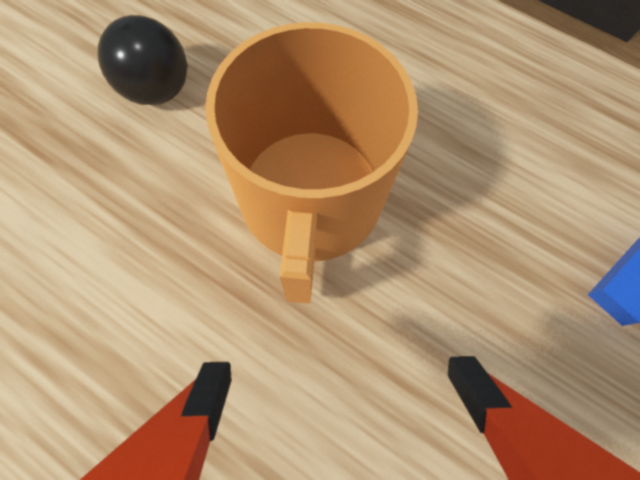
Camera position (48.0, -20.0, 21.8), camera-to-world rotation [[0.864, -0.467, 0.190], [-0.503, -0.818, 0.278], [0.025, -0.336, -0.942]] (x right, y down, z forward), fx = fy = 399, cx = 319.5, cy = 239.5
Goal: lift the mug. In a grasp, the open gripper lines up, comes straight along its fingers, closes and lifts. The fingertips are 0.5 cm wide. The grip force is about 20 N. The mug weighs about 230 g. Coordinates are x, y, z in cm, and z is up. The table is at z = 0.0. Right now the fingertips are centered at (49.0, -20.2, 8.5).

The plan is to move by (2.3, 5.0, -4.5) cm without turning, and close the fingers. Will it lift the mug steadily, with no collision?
Yes

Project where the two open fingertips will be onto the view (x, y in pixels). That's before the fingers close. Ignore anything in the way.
(247, 250) and (393, 248)

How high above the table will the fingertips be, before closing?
4.0 cm
